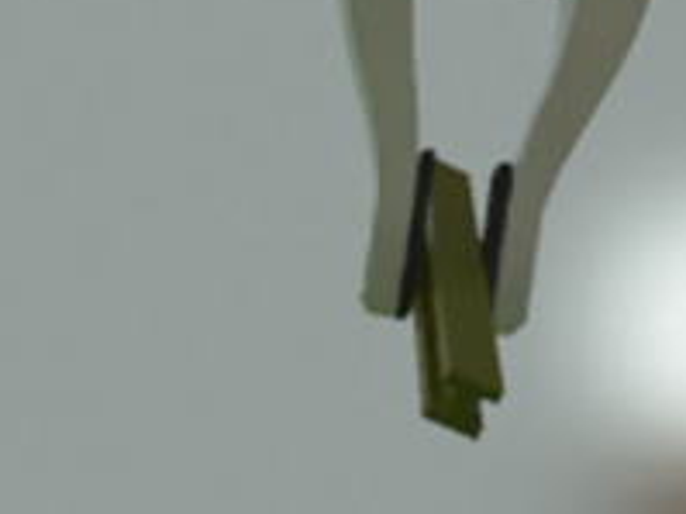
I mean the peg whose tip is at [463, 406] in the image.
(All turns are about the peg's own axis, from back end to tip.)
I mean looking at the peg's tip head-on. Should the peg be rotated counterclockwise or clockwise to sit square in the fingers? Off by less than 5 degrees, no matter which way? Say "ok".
counterclockwise
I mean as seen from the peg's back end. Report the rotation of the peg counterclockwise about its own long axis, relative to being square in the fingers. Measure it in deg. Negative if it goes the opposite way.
16
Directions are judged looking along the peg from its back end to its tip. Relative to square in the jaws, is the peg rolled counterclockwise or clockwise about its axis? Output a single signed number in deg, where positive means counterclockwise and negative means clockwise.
16
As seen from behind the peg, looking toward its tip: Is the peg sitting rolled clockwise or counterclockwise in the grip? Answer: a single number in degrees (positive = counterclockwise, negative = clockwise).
16
